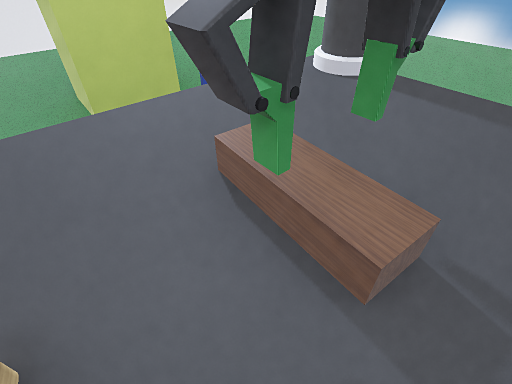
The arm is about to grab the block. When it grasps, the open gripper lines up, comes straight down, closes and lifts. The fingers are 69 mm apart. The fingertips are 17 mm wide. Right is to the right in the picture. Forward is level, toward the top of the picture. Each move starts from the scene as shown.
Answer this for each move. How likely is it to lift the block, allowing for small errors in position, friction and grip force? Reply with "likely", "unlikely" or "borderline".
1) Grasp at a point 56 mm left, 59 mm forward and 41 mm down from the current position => unlikely
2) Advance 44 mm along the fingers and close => likely
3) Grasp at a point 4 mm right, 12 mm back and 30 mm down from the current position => likely
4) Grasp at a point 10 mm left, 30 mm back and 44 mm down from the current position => unlikely
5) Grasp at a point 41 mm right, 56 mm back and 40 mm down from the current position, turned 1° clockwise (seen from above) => borderline
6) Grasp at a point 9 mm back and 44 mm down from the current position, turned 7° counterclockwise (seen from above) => likely
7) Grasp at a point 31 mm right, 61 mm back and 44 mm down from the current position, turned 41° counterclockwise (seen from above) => unlikely
